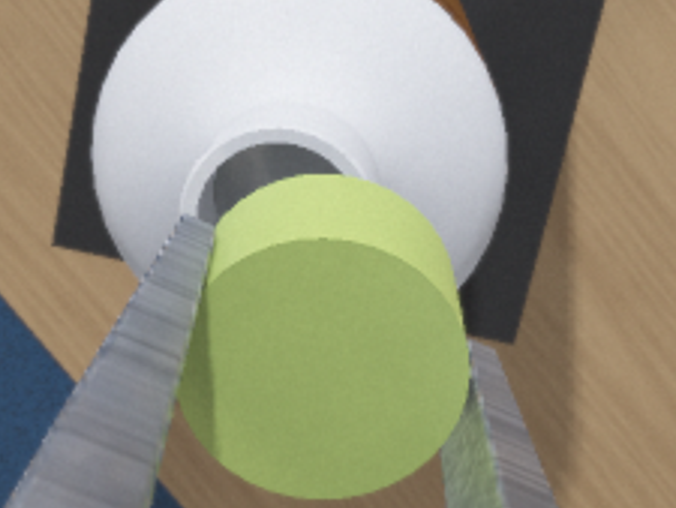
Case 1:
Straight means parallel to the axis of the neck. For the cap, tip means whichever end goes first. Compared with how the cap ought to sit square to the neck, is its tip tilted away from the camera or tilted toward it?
Toward it
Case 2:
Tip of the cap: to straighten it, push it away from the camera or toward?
Away
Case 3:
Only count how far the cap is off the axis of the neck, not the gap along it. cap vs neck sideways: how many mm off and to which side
7.1 mm, right
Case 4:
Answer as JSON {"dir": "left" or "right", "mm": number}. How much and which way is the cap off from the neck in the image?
{"dir": "right", "mm": 7.1}
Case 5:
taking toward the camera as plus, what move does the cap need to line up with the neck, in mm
+1.7 mm
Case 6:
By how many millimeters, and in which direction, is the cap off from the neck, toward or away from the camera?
1.7 mm away from the camera
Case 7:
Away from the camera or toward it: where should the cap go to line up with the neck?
Toward it
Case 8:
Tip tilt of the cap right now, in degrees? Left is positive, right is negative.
+4°
